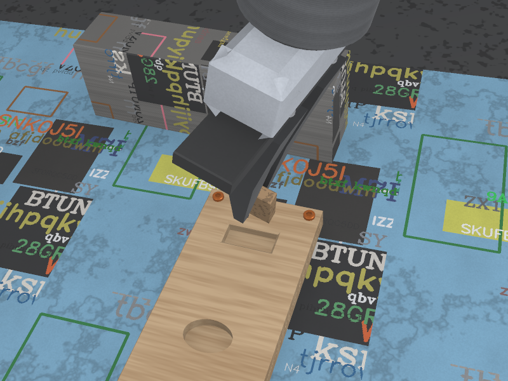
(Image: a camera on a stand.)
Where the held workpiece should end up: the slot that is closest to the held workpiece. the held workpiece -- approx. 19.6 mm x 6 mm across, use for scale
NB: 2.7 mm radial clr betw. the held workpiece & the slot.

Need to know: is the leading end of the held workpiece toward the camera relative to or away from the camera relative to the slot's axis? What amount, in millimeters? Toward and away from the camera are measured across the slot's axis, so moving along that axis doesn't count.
away, 1 mm
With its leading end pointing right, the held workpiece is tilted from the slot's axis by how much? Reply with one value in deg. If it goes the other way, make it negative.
-2
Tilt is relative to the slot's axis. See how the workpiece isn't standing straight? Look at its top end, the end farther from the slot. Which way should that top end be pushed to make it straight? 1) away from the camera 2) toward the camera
1
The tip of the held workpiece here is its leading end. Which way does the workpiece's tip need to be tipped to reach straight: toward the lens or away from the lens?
Toward the lens, by 21°.
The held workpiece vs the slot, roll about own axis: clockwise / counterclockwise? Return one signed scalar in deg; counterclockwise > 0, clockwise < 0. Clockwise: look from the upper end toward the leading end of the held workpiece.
-11
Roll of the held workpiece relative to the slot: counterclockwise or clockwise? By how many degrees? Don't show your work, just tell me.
clockwise, 11°
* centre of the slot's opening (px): (249, 236)
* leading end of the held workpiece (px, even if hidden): (253, 208)
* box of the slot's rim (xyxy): [221, 222, 277, 251]
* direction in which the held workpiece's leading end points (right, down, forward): [-0.01, 0.36, 0.93]
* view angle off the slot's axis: 38°
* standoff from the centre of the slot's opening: 19 mm
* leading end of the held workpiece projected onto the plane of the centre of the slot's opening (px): (256, 235)
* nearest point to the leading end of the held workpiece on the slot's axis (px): (246, 210)
